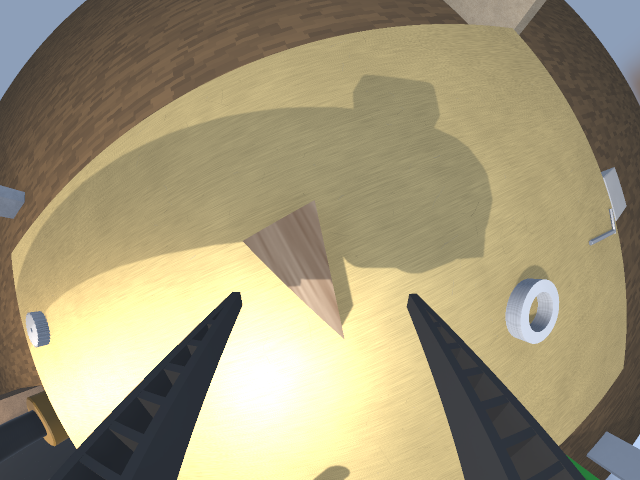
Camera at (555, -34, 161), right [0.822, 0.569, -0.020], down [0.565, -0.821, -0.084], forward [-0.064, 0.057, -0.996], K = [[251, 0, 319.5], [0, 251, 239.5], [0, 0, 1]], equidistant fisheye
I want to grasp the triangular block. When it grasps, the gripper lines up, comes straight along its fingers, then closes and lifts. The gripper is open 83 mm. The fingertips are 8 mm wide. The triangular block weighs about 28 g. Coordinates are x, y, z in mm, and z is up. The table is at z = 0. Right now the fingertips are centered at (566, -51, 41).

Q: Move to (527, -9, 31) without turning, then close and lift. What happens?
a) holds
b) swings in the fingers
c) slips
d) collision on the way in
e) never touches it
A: e

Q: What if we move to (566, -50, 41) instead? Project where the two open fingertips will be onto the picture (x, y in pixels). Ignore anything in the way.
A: (242, 297) and (408, 299)

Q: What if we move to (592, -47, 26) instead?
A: (292, 316) and (436, 313)

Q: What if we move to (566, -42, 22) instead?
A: (260, 281) and (405, 282)
